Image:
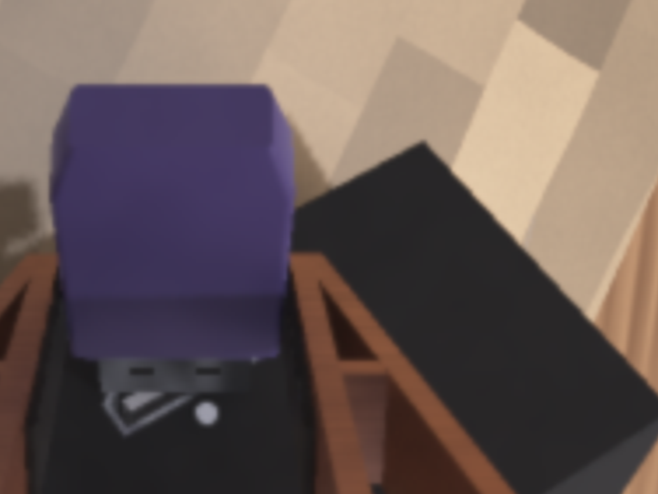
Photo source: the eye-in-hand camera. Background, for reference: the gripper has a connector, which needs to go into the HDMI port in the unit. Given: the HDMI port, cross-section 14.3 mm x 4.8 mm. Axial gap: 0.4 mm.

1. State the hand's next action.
Twist the connector 33.5° anticlockwise, as seen from its rear end. Then push it straight in.

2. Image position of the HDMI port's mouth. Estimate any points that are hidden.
[176, 373]

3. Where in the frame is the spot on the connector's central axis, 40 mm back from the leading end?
[171, 115]

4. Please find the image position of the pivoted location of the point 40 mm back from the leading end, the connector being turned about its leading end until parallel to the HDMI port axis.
[189, 106]

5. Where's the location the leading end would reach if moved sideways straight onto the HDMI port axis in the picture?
[176, 371]

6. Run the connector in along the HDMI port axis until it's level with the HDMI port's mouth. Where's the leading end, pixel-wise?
[175, 374]
